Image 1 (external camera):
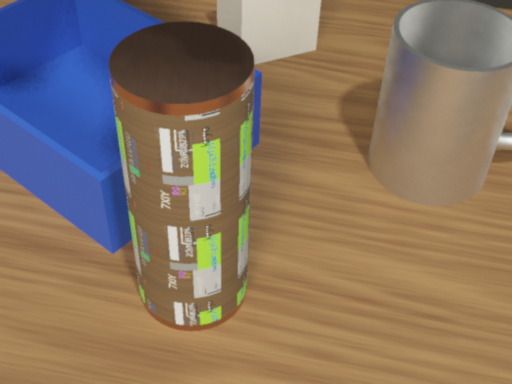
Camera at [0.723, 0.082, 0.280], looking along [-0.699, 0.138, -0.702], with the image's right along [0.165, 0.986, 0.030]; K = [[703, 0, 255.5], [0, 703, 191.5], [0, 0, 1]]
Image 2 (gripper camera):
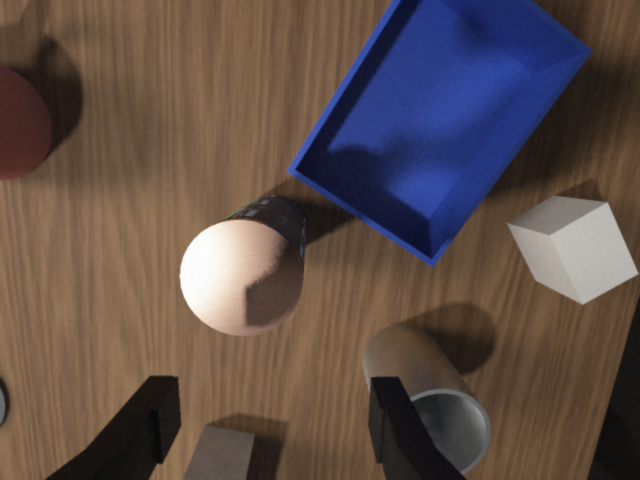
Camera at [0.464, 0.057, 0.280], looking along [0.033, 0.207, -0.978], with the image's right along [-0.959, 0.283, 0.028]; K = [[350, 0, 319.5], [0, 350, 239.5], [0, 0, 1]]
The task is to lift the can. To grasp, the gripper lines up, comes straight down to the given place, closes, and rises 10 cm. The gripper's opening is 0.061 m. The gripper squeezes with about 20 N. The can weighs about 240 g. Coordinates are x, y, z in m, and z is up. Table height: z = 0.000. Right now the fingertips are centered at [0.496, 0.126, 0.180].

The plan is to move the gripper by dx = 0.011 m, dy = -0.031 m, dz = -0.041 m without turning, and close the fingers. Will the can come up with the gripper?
No

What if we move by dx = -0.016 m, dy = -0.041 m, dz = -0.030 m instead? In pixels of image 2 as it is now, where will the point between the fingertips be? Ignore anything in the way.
[289, 246]

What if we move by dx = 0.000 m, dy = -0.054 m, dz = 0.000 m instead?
[218, 245]

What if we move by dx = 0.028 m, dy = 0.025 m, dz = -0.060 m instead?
[248, 379]

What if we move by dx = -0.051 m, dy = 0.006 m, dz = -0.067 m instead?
[387, 297]

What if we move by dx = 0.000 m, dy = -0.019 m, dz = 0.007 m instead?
[253, 363]

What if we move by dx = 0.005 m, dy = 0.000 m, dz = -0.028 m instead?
[270, 358]

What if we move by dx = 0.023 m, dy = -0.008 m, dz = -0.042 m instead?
[228, 336]
